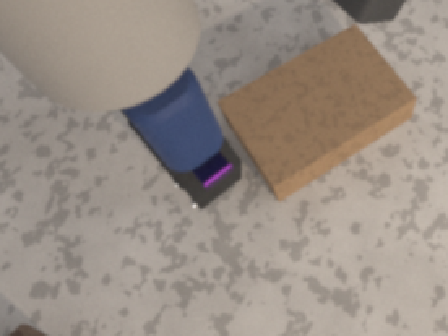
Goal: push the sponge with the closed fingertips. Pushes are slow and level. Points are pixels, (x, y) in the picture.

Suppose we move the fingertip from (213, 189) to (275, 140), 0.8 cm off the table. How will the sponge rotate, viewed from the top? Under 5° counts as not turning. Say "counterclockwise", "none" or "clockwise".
none
